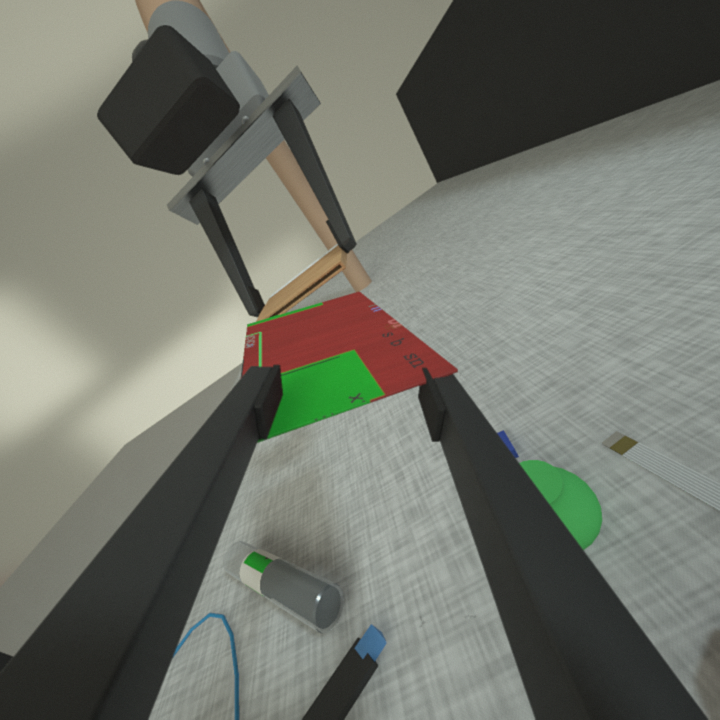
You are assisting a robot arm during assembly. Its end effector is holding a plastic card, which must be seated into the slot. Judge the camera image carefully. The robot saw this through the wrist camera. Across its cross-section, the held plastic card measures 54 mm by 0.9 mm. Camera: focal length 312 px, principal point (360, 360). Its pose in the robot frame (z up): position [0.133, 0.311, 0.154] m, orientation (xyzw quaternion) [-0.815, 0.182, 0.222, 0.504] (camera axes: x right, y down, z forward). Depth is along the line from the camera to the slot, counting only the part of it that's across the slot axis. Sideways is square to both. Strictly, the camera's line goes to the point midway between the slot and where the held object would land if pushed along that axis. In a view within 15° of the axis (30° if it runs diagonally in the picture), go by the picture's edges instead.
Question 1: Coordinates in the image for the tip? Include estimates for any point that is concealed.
(305, 307)
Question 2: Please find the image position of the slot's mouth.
(297, 298)
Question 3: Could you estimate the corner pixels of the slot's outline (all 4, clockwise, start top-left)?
(257, 325), (338, 265), (340, 268), (260, 328)
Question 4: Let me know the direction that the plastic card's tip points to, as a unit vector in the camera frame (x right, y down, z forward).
[-0.28, -0.41, 0.87]
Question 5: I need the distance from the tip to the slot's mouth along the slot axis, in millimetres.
10.9 mm
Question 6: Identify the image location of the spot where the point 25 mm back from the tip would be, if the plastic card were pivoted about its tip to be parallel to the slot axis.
(296, 334)
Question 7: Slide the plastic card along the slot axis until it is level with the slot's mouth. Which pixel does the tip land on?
(308, 298)
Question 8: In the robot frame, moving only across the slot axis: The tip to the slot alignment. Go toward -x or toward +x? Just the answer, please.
-x
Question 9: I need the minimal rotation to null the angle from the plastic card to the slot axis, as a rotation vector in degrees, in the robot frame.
[-1, 2, -17]
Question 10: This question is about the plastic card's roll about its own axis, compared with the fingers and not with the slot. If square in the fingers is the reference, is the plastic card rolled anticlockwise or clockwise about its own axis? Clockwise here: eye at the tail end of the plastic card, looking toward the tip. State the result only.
anticlockwise
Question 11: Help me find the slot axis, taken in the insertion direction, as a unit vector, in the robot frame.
[0.13, 0.99, 0.09]
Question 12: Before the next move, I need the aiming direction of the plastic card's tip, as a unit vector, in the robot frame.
[-0.17, 0.98, 0.11]
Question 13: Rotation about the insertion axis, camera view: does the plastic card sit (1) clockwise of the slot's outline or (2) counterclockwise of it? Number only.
1
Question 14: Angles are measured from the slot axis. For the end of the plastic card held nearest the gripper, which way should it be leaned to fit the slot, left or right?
left
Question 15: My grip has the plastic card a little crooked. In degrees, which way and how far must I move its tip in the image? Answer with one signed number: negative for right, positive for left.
-10.6°
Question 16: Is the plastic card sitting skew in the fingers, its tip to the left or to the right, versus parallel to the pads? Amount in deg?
left, 15.2°
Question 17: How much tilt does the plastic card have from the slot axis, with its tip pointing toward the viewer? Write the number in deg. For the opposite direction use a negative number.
-14.1
